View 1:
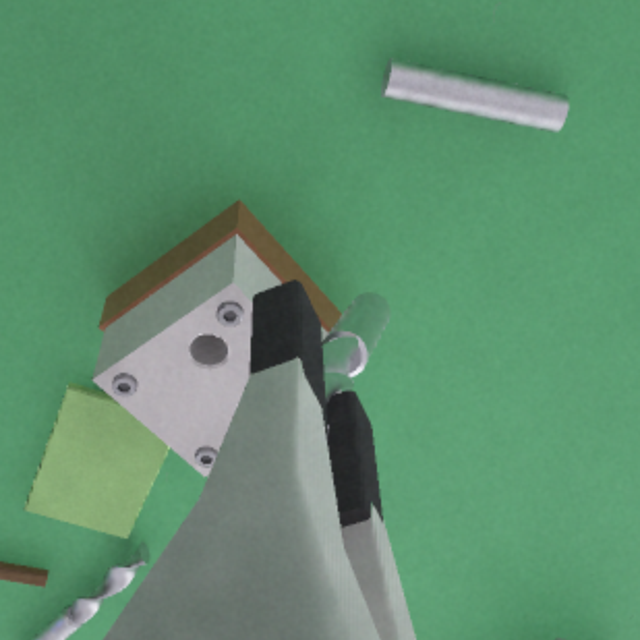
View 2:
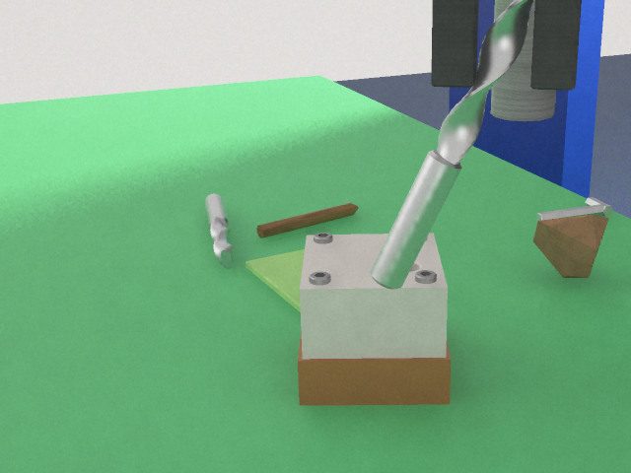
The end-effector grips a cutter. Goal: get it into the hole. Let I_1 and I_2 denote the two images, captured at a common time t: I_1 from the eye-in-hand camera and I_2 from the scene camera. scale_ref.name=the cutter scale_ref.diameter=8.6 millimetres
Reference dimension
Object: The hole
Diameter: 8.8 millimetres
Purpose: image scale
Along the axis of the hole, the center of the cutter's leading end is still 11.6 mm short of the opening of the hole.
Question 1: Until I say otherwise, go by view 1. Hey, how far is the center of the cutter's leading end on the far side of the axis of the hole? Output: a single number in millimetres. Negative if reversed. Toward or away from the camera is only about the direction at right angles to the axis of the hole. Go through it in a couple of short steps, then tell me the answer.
View 1: leading end at [370, 311], hole at [208, 351]
View 2: leading end at [384, 281], hole at [404, 265]
Let g be the gap along the axis, d the offset away from view 1's camera, and s the offset to the right in view 1
s ≈ 35.5 mm
In view 1 it looks -11.8 mm out along the axis: 0.59 g + 0.8 d - 0.11 s = -11.8
In view 2 it looks -4.1 mm out along the axis: 0.93 g + 0.21 d - 0.31 s = -4.1
Solving: g = 11.6 mm, d = -18.4 mm
Final answer: -18.4
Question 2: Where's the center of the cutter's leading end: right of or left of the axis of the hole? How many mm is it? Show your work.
Leading end at [370, 311], hole at [208, 351]
Gap along the axis ≈ 11.6 mm
Pushed straight in, it lands at [366, 281]
Its miss has a component of 158.4 px right
Scale that way ≈ 4.46 px/mm
Offset = 158.4 / 4.46 = 35.5 mm
Final answer: right, 35.5 mm
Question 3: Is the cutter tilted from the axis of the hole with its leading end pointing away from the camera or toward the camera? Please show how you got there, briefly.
Leading end at [370, 311]
30 mm back along its center line: [346, 348]
If it were straight, that would be at [383, 403]
The difference has a component of 45.3 px toward the camera
At about 4.39 px/mm, that's 45.3 / 4.39 = 10.3 mm
Its back end leans asin(10.3 / 30) = 20° that way, so its leading end points away from the camera
Final answer: away
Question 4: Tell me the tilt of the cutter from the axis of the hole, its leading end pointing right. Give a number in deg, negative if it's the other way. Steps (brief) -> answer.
Leading end at [370, 311]
30 mm back along its center line: [346, 348]
If it were straight, that would be at [383, 403]
The difference has a component of 38.0 px left
At about 5.54 px/mm, that's 38.0 / 5.54 = 6.9 mm
Its back end leans asin(6.9 / 30) = 13° that way, so its leading end points right
Final answer: 13
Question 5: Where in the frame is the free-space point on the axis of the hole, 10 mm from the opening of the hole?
[205, 378]
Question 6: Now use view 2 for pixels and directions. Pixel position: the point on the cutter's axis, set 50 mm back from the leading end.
[476, 96]
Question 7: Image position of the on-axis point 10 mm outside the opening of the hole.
[404, 232]
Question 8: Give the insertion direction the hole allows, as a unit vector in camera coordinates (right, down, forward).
[0.03, 0.94, 0.35]
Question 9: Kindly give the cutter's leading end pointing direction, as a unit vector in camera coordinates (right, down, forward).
[-0.39, 0.85, 0.36]
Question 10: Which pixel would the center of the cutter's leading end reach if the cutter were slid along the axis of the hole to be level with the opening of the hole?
[385, 324]
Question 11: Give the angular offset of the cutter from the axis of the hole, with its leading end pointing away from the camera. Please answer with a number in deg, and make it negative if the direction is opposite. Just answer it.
1
